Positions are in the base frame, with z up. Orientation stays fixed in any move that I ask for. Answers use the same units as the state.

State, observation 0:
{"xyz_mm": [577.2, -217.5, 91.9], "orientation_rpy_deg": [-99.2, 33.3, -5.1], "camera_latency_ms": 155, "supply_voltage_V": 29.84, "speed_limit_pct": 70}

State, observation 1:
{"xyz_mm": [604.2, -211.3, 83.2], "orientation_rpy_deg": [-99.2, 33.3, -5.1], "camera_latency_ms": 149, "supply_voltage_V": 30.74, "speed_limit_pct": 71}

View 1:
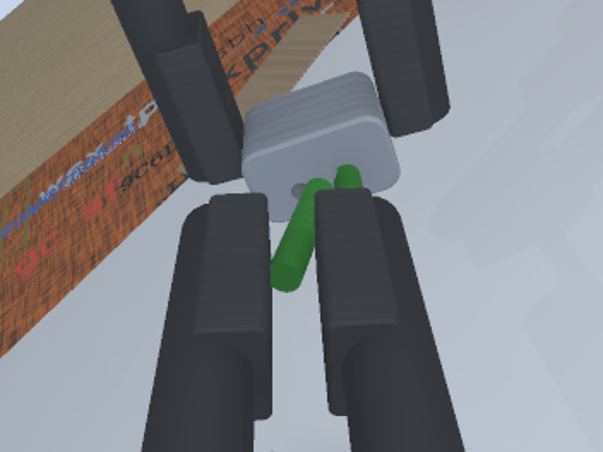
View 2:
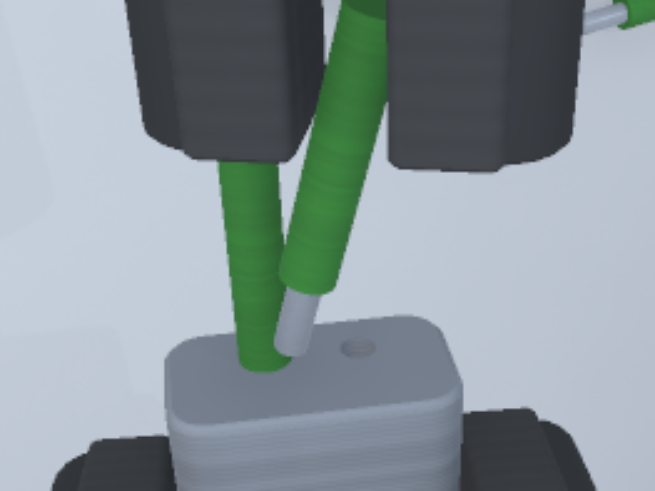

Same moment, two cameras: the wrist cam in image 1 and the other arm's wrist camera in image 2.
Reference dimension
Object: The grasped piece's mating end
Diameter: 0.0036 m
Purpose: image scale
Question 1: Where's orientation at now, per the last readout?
[-99.2, 33.3, -5.1]
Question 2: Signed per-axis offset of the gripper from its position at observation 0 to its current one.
[27.0, 6.2, -8.7]
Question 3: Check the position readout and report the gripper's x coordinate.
604.2 mm
